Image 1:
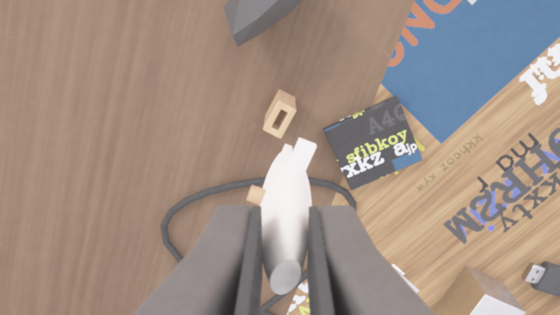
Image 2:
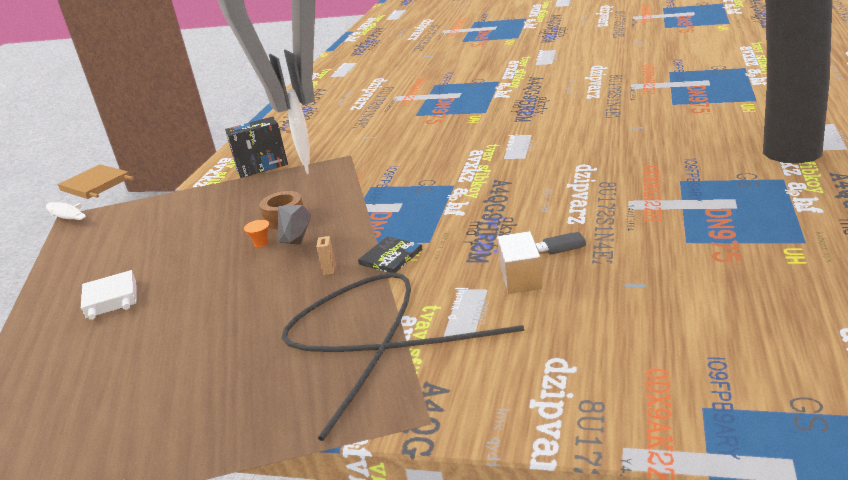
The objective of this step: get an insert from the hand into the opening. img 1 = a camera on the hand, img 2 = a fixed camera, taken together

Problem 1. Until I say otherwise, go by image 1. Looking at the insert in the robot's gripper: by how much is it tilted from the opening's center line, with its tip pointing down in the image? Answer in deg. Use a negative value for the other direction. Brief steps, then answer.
Tip at (283, 152)
50 mm back along its center line: (284, 224)
If it were straight, that would be at (282, 218)
The difference has a component of 6.5 px down in the image
At about 3.63 px/mm, that's 6.5 / 3.63 = 1.8 mm
Its rear end leans asin(1.8 / 50) = 2° that way, so its tip points up in the image
Answer: -2

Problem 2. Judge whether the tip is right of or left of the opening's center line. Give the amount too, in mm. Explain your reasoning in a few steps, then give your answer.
Tip at (283, 152), opening at (279, 119)
Gap along the axis ≈ 63.1 mm
Pushed straight in, it lands at (284, 110)
Its miss has a component of 4.8 px right
Scale that way ≈ 2.07 px/mm
Offset = 4.8 / 2.07 = 2.3 mm
Answer: 2.3 mm right

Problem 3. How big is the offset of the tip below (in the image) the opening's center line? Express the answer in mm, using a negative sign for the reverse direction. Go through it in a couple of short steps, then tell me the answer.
Tip at (283, 152), opening at (279, 119)
Gap along the axis ≈ 63.1 mm
Pushed straight in, it lands at (284, 110)
Its miss has a component of 9.8 px up in the image
Scale that way ≈ 2.02 px/mm
Offset = 9.8 / 2.02 = 4.9 mm
Answer: -4.9

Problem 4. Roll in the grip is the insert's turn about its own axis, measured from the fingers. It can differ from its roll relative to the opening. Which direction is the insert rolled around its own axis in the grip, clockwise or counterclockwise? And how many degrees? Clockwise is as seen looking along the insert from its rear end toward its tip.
22° clockwise

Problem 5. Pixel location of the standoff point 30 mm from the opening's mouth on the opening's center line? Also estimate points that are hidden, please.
(278, 138)

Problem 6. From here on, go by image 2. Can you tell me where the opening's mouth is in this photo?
(323, 241)

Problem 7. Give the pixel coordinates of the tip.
(307, 172)

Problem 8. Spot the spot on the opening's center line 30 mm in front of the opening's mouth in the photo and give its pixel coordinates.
(315, 210)

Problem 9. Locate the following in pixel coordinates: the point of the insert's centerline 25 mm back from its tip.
(302, 145)

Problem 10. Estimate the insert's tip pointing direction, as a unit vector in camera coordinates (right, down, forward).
[0.11, 0.85, 0.52]

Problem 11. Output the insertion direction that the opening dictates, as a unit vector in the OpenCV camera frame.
[0.14, 0.86, 0.50]

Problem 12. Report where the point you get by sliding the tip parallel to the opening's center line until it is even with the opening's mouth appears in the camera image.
(323, 238)

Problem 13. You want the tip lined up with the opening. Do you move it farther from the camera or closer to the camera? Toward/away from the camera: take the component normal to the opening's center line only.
closer

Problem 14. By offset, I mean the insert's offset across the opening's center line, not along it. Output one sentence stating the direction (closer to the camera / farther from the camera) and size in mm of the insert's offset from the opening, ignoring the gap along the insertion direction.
The insert is 5.3 mm farther from the camera.
